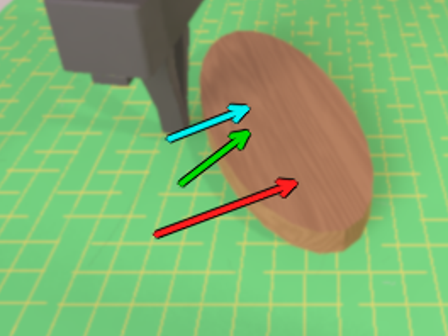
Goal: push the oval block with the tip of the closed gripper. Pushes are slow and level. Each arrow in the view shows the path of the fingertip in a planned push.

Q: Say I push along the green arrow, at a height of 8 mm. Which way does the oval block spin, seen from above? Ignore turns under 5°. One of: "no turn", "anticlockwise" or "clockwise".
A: no turn
